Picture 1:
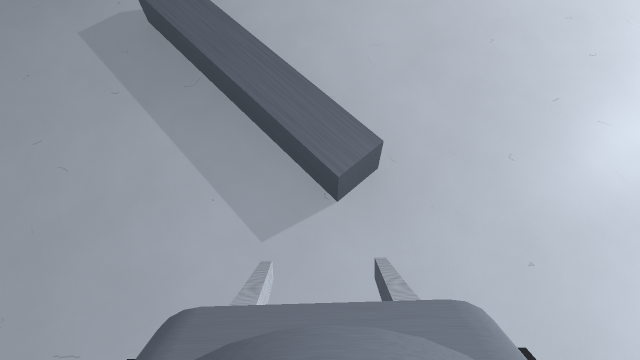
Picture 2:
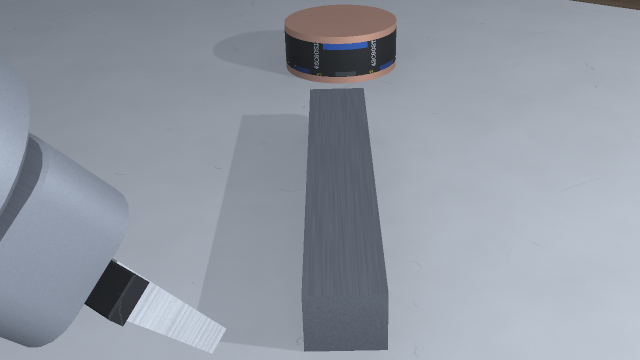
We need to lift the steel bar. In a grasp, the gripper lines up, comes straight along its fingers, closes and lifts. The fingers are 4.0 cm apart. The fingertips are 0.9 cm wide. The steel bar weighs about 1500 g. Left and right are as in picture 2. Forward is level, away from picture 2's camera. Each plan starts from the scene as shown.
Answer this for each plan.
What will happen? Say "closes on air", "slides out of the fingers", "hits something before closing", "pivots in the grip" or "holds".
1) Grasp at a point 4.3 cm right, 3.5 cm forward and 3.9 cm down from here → slides out of the fingers
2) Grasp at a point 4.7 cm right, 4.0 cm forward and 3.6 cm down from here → slides out of the fingers
